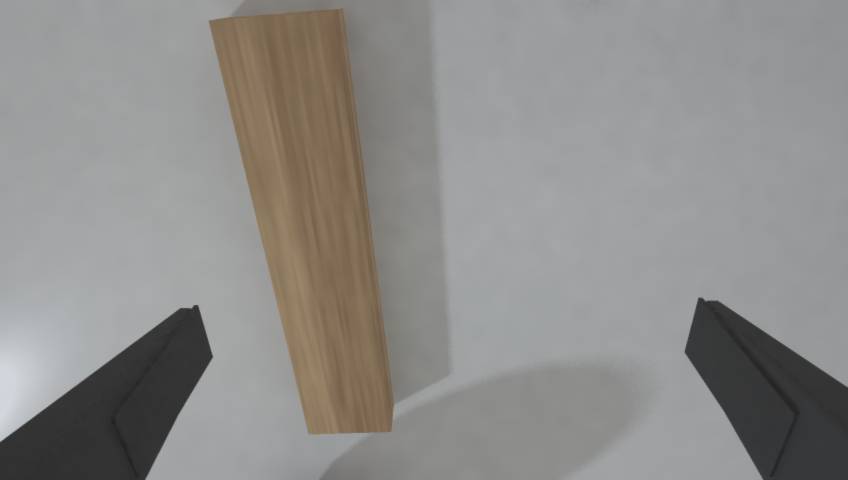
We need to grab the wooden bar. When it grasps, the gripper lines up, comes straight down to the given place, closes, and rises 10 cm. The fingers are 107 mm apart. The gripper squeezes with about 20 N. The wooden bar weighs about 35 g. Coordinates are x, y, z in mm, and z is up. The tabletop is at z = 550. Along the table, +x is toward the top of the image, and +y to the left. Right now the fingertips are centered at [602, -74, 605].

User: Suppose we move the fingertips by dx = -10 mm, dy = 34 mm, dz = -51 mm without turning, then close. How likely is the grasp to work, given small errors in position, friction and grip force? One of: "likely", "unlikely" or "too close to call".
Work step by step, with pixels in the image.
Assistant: Open fingertips: [171, 258] and [502, 252]
Their height above the table: 4 mm
Way in: clear.
The fingers overlap it by 10 mm from their tips.
Width at the pads: 30 mm
Once gripped, the pads press on it head-on.
Weight: about 35 g
Center of mass: [322, 257], 1 mm horizontally from the middle of where it's gripped
The pads can hold that.
Answer: likely

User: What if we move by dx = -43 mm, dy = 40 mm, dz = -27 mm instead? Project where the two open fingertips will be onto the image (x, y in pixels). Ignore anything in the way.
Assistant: [144, 386] and [486, 384]

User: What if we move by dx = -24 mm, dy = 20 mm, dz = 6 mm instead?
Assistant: [134, 427] and [589, 424]

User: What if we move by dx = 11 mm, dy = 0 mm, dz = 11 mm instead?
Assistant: [173, 319] and [729, 312]

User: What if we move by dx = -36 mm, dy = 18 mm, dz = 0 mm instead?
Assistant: [164, 441] and [583, 439]

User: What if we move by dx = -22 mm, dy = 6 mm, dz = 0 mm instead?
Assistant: [201, 403] and [644, 400]

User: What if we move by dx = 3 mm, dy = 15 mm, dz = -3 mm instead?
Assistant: [142, 313] and [617, 307]
